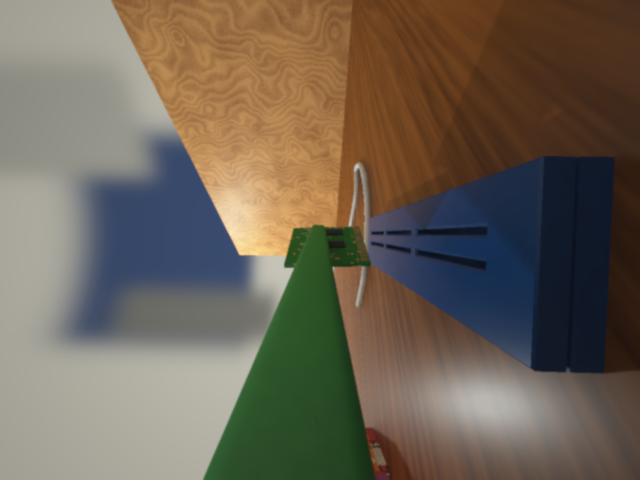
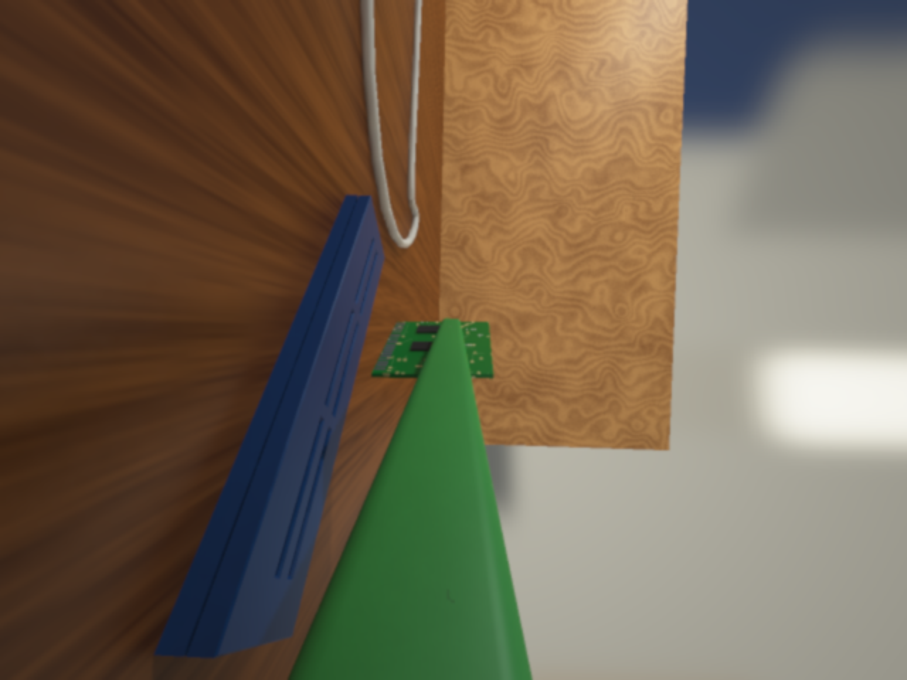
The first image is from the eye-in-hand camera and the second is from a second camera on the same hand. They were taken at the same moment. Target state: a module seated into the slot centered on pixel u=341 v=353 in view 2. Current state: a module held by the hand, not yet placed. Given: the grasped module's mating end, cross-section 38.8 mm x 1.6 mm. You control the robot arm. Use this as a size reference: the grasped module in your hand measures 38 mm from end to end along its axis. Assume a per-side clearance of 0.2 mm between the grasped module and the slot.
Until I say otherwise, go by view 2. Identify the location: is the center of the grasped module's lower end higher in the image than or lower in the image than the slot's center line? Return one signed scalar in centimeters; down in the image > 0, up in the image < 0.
-0.29
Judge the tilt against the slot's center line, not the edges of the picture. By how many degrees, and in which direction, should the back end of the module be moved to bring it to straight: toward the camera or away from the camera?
2°, away from the camera
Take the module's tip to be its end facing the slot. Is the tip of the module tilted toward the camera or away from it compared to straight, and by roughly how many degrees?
Away from the camera, 2°
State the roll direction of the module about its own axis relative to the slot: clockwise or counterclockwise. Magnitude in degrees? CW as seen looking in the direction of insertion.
clockwise, 26 degrees
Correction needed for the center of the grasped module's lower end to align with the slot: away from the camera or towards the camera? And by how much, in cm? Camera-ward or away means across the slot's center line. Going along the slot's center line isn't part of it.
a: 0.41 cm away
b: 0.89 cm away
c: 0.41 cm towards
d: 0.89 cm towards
c
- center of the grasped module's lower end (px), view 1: [364, 243]
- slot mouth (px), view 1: [396, 248]
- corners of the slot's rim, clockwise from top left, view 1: [385, 244], [410, 248], [410, 253], [385, 247]
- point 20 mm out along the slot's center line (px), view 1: [354, 247]
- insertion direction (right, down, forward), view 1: [1.00, 0.02, -0.02]
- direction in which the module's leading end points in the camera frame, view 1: [1.00, -0.02, -0.02]
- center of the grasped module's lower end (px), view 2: [385, 346]
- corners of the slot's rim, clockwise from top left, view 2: [352, 309], [353, 313], [327, 405], [325, 402]
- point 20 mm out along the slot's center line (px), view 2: [397, 354]
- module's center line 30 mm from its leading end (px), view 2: [468, 346]
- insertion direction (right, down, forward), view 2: [-1.00, -0.02, 0.03]
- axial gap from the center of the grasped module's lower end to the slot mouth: 1.46 cm
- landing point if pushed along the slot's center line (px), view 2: [345, 345]
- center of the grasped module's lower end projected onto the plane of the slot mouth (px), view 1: [393, 244]
